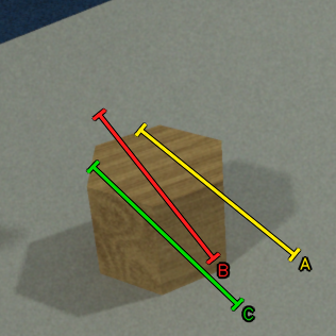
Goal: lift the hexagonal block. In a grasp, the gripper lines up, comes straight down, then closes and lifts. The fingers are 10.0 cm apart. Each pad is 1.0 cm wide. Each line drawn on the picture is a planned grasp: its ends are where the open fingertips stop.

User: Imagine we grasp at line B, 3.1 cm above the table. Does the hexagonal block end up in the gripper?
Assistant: Yes
